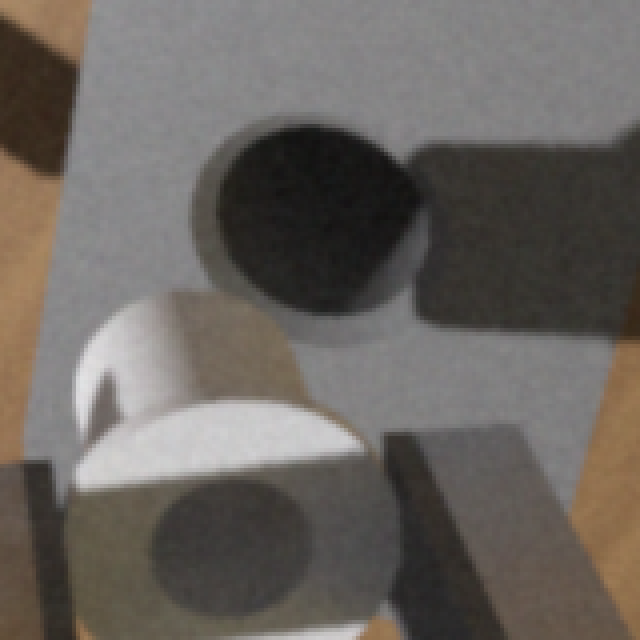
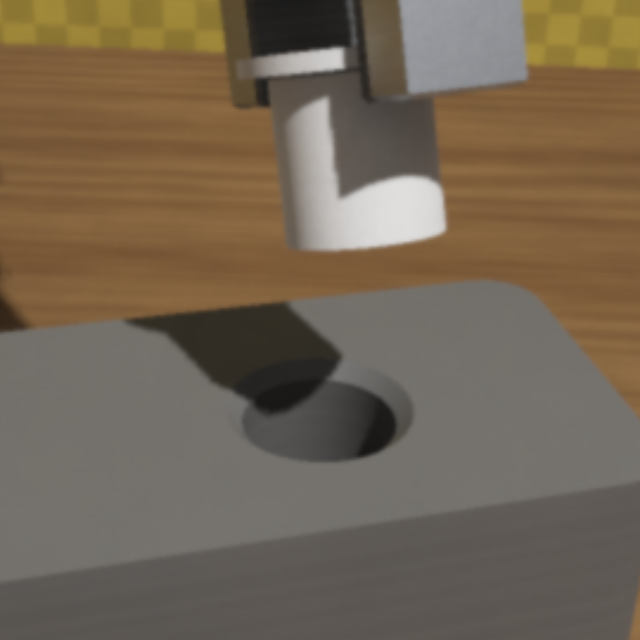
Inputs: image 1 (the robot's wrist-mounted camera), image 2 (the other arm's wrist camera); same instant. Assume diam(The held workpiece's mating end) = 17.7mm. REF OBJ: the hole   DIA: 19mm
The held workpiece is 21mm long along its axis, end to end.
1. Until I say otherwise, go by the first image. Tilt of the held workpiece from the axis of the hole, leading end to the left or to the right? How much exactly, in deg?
Left, 20.8 degrees
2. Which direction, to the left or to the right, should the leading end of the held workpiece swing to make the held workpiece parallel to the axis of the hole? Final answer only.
Right
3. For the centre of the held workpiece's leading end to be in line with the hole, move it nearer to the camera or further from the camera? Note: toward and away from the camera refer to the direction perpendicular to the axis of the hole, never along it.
Nearer
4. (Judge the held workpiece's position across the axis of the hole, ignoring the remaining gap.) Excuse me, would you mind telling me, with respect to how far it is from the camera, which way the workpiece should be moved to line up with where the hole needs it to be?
Nearer the camera
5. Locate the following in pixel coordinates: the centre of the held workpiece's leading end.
(187, 387)
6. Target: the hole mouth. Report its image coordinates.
(316, 231)
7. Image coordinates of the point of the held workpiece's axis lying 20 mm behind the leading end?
(230, 545)
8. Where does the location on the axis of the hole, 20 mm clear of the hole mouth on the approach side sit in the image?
(274, 341)
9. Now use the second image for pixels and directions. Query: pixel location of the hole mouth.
(320, 407)
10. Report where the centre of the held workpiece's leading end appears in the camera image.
(365, 237)
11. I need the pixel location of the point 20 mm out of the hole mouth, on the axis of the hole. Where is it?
(325, 262)
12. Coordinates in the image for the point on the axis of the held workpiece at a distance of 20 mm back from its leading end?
(346, 53)
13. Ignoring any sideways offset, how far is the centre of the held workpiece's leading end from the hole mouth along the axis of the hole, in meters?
0.0256 m
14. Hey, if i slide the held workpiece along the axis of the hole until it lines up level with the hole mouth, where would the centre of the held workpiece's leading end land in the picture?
(355, 428)
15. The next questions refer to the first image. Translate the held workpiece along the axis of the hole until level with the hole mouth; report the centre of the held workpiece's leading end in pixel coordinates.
(251, 243)
